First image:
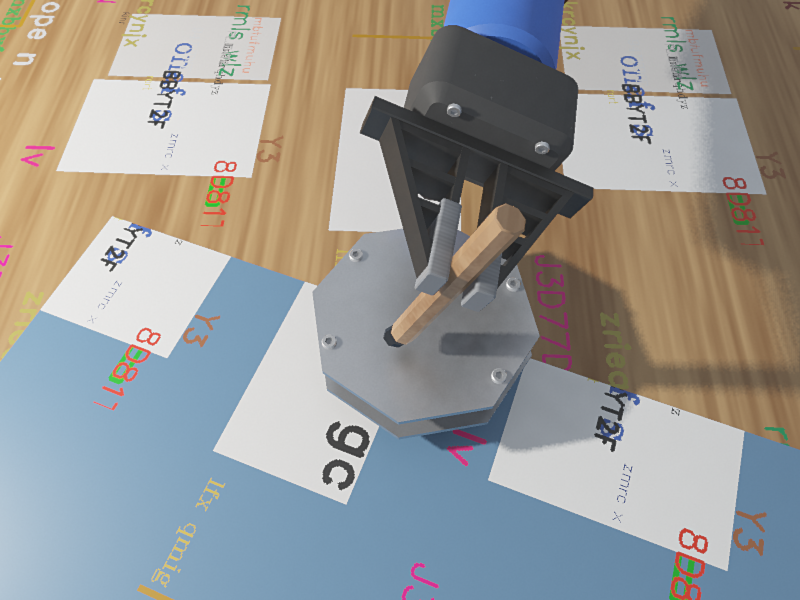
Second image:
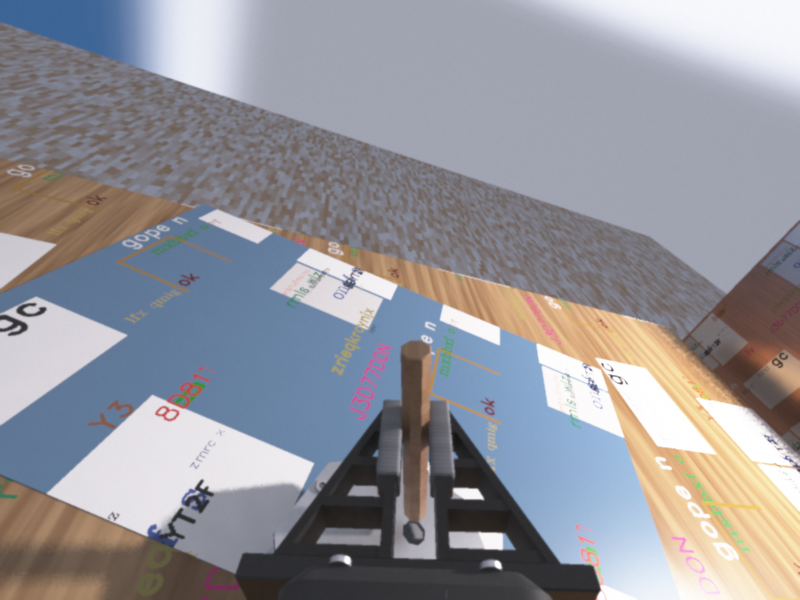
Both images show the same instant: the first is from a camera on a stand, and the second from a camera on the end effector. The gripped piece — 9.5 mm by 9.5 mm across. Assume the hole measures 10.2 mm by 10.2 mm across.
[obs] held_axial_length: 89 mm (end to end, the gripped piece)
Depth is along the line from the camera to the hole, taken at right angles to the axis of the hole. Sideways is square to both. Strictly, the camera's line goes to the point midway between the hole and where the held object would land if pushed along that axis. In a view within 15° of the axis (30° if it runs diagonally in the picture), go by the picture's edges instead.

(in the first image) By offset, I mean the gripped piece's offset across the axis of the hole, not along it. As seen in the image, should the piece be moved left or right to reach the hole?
Left
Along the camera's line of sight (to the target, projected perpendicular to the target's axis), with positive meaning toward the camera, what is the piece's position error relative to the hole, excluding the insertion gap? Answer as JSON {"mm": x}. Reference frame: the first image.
{"mm": 4.1}
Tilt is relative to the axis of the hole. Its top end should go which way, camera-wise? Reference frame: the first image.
Away from the camera.
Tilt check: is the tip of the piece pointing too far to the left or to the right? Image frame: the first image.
left
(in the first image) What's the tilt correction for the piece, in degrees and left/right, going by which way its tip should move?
19° right
